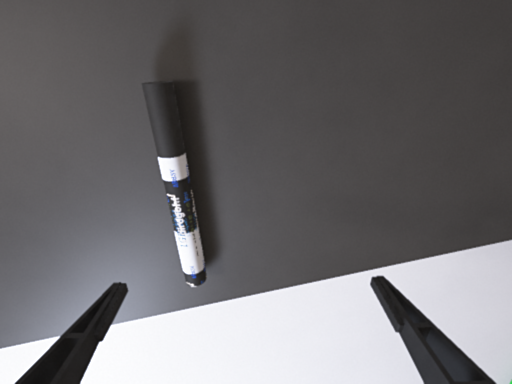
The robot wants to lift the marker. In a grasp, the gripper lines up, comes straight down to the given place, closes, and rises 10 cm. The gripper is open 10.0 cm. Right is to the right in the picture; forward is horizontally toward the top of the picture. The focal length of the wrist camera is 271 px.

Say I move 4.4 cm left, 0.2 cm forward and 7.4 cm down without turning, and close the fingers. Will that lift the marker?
Yes

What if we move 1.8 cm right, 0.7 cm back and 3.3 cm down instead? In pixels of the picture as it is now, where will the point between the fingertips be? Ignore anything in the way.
[282, 245]

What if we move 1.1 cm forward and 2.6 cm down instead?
[249, 226]

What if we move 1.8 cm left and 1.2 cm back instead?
[209, 304]

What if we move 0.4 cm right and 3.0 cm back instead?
[258, 331]
